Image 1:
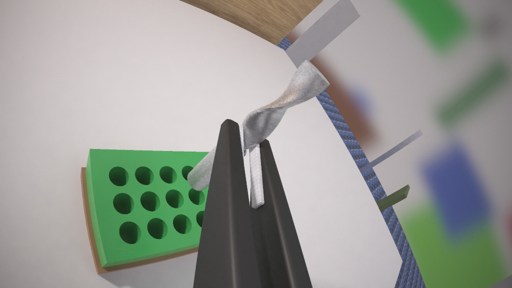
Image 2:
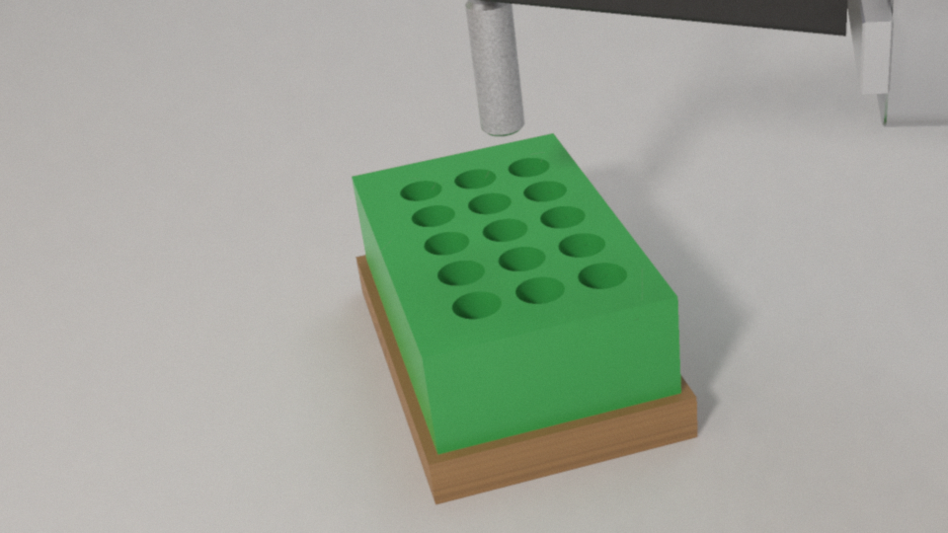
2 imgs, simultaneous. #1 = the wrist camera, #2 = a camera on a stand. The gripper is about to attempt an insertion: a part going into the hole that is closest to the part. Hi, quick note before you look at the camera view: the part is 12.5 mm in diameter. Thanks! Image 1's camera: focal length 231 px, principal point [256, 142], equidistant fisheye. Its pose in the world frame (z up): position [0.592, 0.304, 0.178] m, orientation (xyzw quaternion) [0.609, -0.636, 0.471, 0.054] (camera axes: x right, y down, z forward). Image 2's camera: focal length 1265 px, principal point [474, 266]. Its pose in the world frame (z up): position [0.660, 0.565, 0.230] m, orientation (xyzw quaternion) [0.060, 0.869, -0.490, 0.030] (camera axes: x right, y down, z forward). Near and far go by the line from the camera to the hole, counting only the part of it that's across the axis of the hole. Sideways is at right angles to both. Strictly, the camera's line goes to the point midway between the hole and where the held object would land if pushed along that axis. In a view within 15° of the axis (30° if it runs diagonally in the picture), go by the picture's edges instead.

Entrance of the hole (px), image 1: [174, 198]
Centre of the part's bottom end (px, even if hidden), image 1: [196, 181]
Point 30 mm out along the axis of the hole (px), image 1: [195, 179]
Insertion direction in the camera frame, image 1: [-0.64, 0.53, 0.55]
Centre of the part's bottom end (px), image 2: [503, 128]
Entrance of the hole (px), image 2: [505, 230]
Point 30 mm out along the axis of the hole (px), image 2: [494, 138]
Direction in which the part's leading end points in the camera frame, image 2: [0.12, 0.85, 0.52]
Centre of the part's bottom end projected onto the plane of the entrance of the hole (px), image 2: [514, 231]
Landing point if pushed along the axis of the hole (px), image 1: [173, 202]
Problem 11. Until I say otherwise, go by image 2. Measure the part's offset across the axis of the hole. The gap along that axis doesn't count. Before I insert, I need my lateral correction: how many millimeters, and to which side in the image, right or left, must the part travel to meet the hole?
2.8 mm, left
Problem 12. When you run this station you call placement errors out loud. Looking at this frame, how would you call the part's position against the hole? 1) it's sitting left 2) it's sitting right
2
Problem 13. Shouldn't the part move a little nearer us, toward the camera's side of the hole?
No
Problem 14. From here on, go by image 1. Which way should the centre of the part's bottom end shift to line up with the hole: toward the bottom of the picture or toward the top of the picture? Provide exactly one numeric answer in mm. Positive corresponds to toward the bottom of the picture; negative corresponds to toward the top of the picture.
-1.1
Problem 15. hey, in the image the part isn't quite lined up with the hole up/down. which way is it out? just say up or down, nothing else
down
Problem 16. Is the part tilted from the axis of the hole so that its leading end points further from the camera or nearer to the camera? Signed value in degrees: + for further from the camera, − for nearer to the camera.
-0.3
